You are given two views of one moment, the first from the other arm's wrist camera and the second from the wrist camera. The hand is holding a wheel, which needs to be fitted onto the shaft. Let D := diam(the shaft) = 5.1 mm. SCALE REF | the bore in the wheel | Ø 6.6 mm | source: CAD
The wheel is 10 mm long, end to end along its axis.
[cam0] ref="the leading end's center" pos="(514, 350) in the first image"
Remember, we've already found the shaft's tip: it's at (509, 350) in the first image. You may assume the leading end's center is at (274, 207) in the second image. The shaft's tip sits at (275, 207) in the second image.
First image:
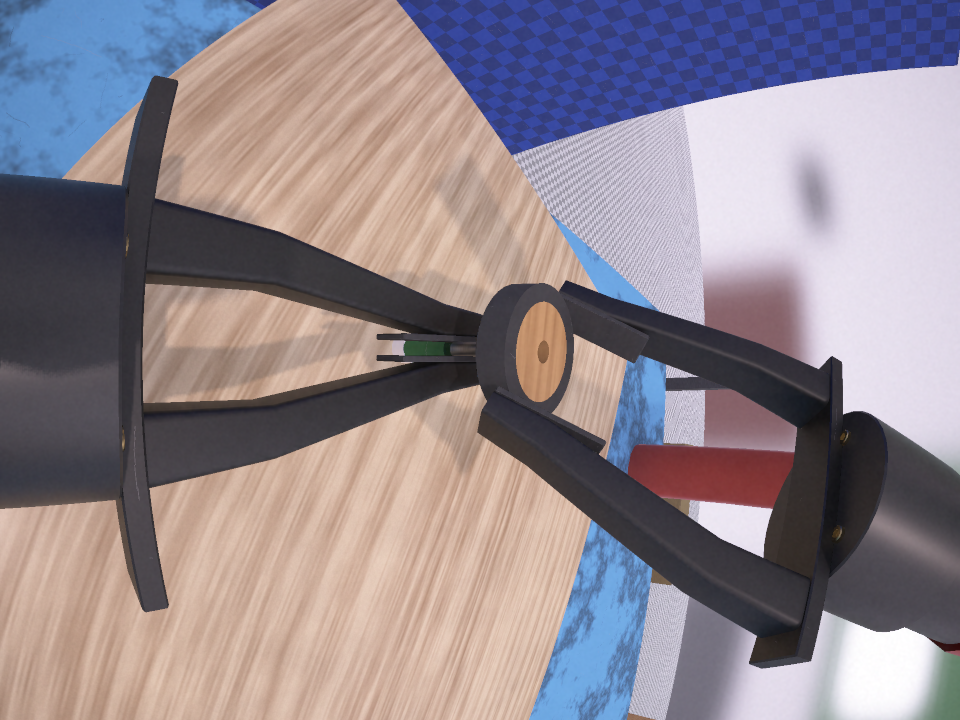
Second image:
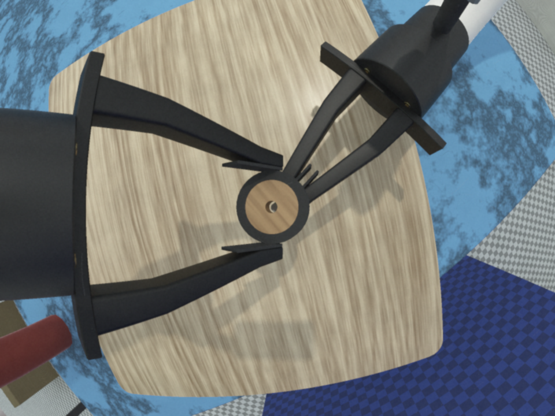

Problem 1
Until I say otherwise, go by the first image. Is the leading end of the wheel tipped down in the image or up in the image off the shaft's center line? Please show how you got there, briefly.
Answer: Leading end at (514, 350)
10 mm back along its center line: (543, 352)
If it were straight, that would be at (543, 350)
The difference has a component of 1.3 px down in the image
At about 3.49 px/mm, that's 1.3 / 3.49 = 0.4 mm
Its rear end leans asin(0.4 / 10) = 2° that way, so its leading end points up in the image
So: up
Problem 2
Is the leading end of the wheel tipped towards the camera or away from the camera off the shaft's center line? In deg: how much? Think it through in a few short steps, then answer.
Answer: Leading end at (514, 350)
10 mm back along its center line: (543, 352)
If it were straight, that would be at (543, 350)
The difference has a component of 0.7 px away from the camera
At about 1.85 px/mm, that's 0.7 / 1.85 = 0.4 mm
Its rear end leans asin(0.4 / 10) = 2° that way, so its leading end points towards the camera
So: towards, 2°
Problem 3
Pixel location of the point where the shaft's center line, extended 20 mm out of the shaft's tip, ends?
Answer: (567, 351)
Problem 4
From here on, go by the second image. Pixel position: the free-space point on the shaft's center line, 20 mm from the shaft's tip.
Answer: (269, 207)
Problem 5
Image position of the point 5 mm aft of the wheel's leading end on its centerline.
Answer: (273, 207)
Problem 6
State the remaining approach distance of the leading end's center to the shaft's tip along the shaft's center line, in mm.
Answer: 2.3 mm
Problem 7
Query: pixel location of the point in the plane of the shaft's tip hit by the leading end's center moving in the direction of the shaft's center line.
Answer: (275, 207)
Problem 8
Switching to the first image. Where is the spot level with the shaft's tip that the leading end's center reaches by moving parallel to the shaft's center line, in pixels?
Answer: (508, 350)
